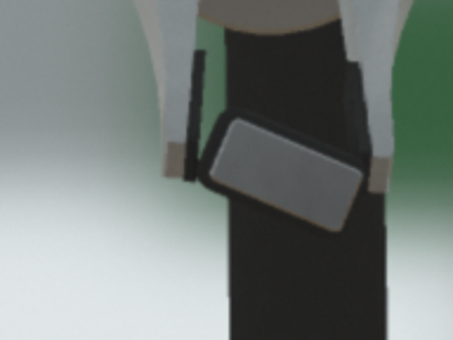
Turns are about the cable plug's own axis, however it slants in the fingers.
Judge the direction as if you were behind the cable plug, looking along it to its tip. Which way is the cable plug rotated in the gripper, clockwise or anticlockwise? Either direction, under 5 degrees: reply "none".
anticlockwise

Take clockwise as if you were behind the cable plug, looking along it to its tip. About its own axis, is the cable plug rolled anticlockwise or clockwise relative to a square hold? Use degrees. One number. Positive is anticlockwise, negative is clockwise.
+19

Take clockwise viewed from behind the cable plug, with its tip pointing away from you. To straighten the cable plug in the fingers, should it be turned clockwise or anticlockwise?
clockwise

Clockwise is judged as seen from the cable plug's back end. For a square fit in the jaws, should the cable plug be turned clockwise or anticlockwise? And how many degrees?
clockwise, 19 degrees
